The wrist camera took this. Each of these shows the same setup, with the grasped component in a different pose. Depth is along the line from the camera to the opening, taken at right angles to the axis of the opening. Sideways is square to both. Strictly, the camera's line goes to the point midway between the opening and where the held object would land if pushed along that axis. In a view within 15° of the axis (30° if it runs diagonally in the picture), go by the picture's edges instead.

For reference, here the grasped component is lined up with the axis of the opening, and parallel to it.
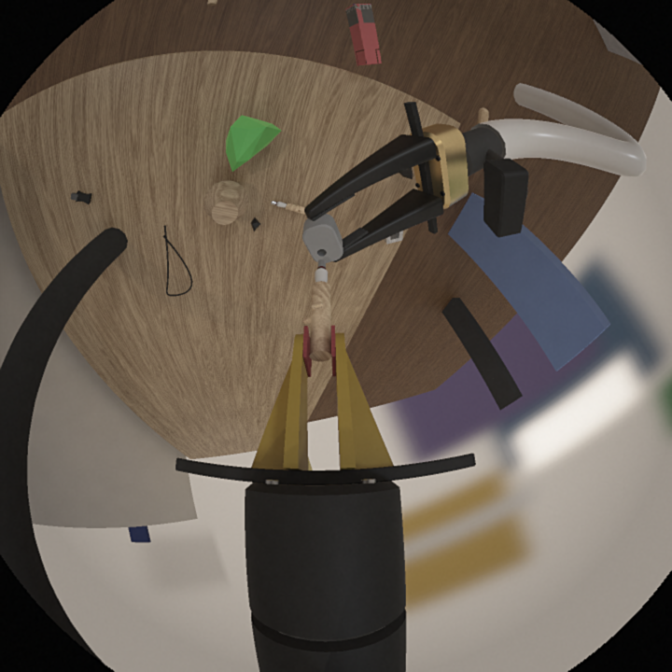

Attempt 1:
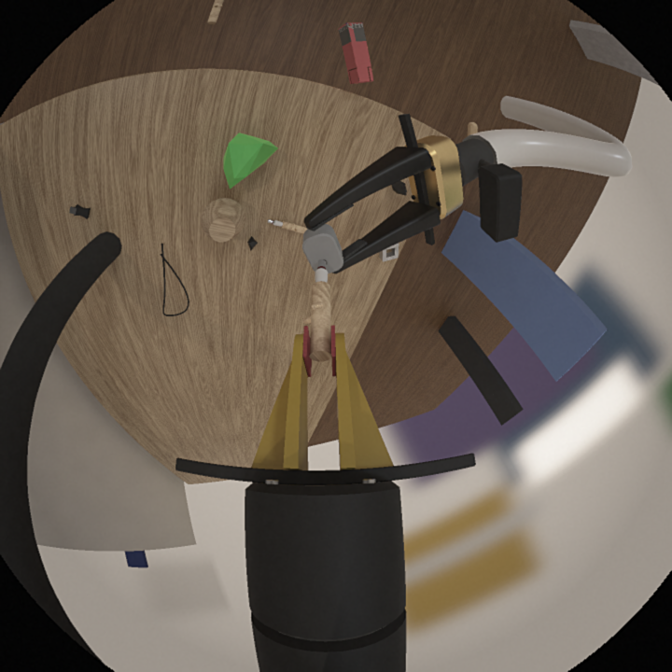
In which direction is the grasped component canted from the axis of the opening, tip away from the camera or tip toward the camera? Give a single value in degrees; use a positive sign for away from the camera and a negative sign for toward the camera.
-6

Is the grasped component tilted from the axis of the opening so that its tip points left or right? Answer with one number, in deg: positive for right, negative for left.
+2

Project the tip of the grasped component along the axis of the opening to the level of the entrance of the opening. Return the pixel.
(321, 258)

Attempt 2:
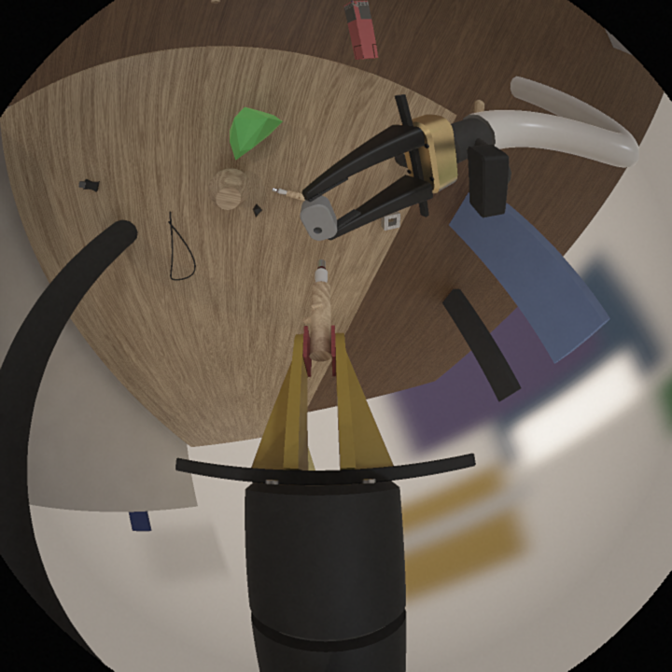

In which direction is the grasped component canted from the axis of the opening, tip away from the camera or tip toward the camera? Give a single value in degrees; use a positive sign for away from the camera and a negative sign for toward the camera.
+2

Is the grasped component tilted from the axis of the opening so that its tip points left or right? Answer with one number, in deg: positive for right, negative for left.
0

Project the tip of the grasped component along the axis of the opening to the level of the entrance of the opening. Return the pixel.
(322, 231)

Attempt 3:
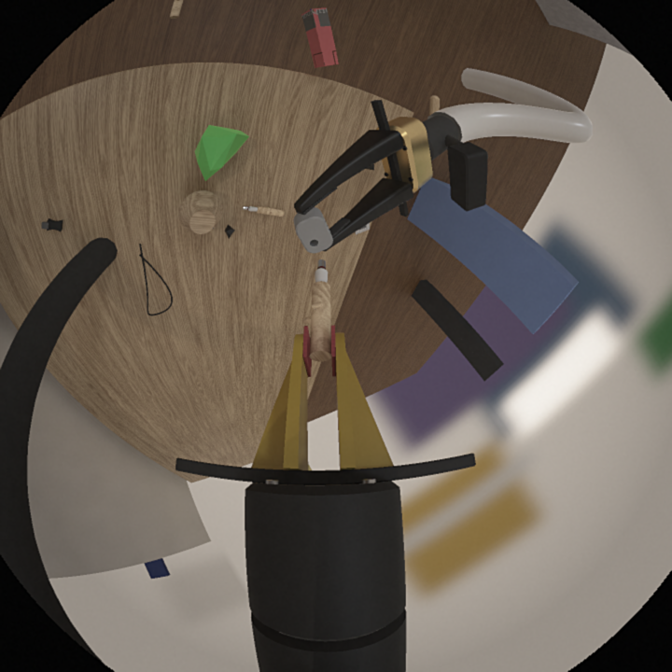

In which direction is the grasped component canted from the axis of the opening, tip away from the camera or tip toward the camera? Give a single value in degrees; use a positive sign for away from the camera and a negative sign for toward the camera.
+2

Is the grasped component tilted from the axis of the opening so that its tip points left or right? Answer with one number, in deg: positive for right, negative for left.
+11

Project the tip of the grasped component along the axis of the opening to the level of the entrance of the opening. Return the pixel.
(314, 239)

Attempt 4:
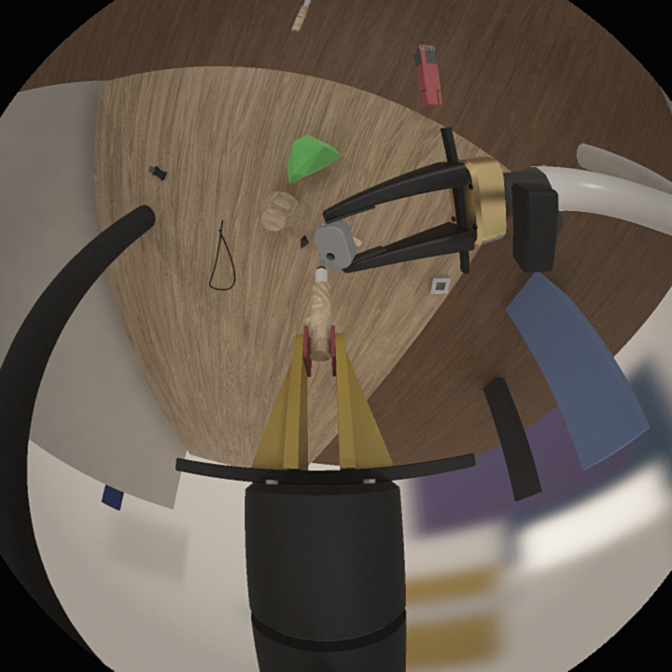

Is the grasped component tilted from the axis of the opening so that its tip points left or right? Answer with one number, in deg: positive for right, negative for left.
-22

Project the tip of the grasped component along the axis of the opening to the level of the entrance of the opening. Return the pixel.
(326, 256)

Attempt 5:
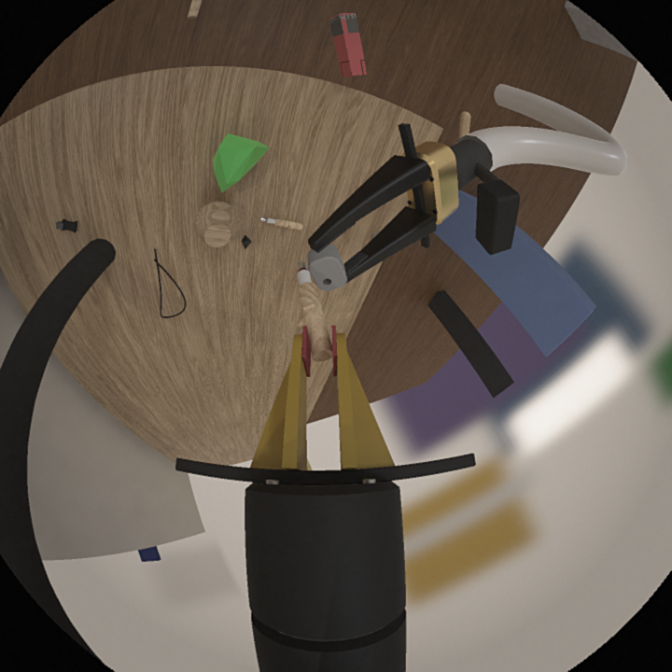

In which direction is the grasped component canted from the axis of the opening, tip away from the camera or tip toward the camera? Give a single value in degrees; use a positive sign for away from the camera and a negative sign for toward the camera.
0

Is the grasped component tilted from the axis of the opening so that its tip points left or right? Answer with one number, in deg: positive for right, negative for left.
-7

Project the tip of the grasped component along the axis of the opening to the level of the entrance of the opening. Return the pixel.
(301, 263)

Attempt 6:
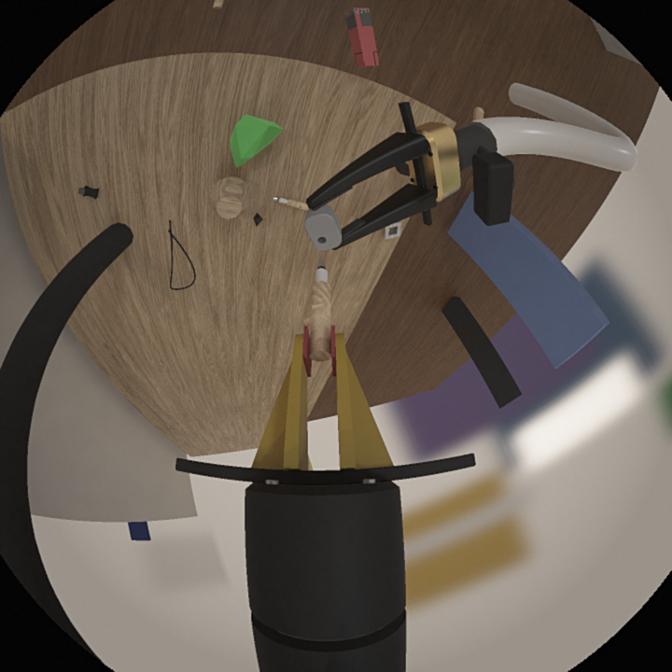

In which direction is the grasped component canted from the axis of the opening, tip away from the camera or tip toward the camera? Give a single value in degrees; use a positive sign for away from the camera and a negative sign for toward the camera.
0

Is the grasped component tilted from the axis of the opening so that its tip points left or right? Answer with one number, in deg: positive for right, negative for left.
0

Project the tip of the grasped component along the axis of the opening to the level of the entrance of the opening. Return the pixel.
(322, 238)
